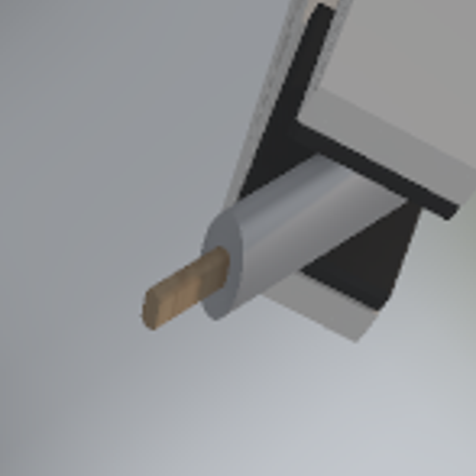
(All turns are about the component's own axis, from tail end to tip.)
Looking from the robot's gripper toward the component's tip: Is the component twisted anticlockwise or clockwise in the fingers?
clockwise
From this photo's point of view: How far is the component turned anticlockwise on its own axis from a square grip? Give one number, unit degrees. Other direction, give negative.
14.8
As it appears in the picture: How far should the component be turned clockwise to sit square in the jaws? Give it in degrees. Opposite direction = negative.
14.8
